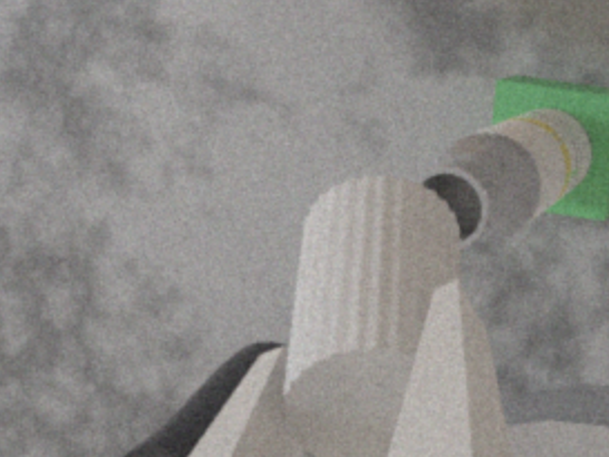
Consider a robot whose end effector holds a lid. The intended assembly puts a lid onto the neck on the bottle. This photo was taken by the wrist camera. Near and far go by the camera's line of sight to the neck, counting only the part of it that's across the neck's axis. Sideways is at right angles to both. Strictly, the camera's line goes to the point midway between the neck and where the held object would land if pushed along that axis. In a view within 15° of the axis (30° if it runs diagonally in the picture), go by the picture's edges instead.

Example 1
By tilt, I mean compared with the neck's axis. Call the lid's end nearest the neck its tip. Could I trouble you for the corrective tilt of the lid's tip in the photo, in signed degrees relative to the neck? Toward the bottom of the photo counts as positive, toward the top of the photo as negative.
+32°
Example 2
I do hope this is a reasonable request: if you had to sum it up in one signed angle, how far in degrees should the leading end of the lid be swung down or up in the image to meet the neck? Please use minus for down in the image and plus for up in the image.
-32°
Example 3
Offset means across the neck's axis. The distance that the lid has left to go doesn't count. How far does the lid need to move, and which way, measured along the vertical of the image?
1 mm toward the bottom
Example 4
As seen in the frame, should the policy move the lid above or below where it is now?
Below
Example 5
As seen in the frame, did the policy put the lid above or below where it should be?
Above
